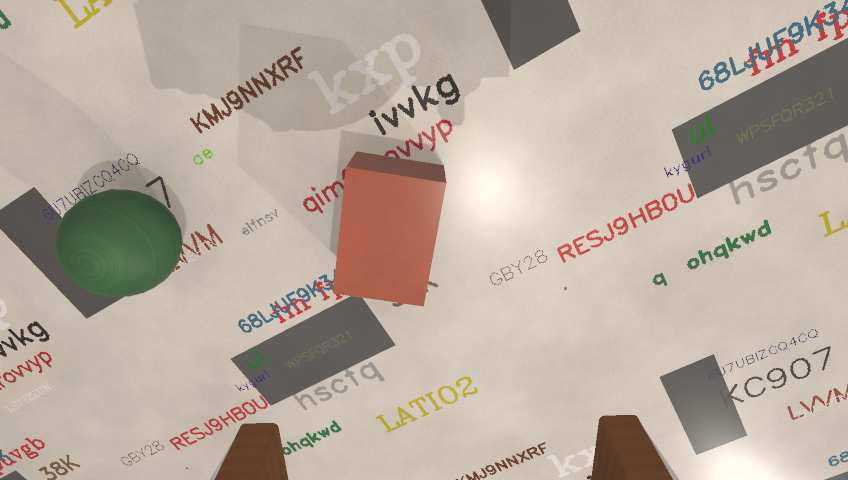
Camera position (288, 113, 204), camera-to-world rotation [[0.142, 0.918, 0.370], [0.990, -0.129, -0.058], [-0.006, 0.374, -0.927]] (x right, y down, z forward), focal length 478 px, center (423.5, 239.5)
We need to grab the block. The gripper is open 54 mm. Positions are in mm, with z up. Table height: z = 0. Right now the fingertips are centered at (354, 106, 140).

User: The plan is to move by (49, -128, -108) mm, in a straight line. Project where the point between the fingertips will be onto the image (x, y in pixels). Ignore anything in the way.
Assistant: (158, 374)

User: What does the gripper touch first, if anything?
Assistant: Nothing

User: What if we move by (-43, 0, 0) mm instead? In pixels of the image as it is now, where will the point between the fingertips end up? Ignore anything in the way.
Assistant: (398, 228)

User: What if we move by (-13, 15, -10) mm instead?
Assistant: (510, 352)
